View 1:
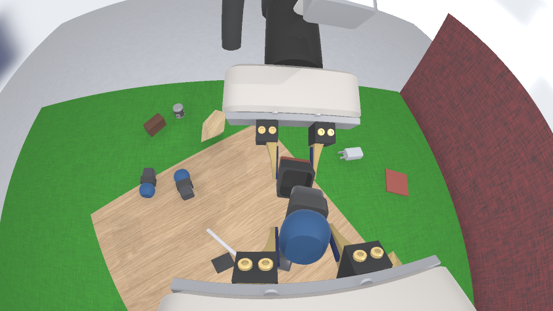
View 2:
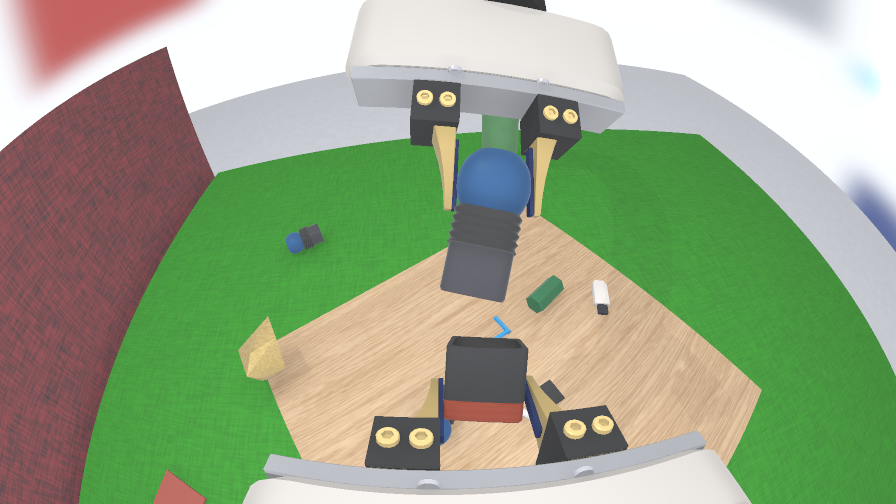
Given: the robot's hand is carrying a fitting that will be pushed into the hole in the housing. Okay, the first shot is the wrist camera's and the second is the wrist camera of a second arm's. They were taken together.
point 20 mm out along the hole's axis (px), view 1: (299, 198)
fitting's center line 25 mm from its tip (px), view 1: (304, 221)
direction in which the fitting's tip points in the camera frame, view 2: [-0.21, 0.97, -0.08]
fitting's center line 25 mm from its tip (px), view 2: (486, 226)
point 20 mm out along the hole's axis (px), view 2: (489, 283)

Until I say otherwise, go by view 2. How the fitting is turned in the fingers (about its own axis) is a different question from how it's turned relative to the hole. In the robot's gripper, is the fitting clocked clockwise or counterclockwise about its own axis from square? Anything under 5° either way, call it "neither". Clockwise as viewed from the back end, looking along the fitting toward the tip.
clockwise
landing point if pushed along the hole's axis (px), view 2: (469, 340)
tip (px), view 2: (472, 296)

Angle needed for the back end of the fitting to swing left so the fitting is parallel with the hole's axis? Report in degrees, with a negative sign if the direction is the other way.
9

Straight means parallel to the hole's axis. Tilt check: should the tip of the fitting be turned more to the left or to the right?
right
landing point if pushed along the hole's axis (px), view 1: (302, 189)

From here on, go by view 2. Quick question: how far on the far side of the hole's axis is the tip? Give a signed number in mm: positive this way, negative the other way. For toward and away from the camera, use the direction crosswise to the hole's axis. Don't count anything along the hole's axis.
3.7
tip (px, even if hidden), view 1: (305, 200)
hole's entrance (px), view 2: (486, 342)
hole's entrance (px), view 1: (295, 184)

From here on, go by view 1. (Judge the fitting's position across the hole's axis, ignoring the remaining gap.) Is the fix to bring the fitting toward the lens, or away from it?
Toward the lens, 5.8 mm.

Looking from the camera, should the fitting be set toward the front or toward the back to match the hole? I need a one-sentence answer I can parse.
It should be set toward the front.
